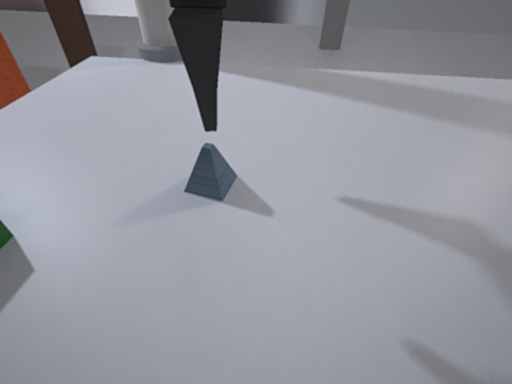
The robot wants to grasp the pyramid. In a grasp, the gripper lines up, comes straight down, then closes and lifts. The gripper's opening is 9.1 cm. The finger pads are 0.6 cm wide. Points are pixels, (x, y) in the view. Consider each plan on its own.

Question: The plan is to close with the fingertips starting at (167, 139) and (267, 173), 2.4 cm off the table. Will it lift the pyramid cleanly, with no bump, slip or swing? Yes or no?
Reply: Yes

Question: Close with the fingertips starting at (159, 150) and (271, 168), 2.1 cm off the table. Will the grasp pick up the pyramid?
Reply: Yes

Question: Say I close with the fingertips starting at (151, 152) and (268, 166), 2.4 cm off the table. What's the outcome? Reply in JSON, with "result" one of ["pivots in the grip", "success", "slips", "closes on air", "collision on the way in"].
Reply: {"result": "success"}

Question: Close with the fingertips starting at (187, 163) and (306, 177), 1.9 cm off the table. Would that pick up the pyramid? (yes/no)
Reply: yes

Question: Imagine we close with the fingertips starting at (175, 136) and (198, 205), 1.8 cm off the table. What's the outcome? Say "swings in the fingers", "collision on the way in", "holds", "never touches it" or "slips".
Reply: never touches it

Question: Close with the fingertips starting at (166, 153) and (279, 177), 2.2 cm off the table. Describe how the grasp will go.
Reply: It's held firmly, and lifts cleanly.

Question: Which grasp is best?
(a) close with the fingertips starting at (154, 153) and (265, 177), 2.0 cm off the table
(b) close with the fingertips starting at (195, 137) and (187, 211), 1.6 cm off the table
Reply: (a)
